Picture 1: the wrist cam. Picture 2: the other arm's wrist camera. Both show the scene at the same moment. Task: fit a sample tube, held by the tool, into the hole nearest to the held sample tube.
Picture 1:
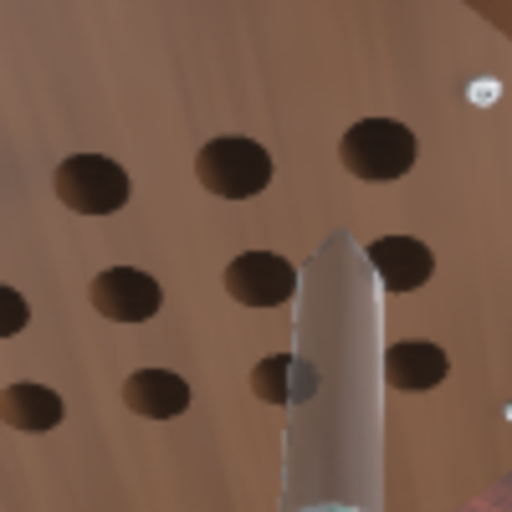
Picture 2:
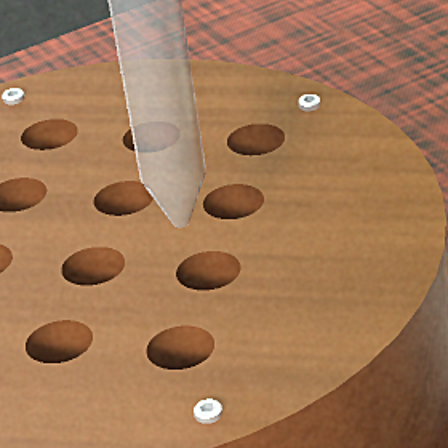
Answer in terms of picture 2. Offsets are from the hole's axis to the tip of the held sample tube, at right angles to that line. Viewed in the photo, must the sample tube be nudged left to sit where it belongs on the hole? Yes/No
Yes

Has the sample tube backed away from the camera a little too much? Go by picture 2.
Yes

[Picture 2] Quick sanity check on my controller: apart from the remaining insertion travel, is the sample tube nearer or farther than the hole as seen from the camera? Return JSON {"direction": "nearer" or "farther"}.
{"direction": "farther"}
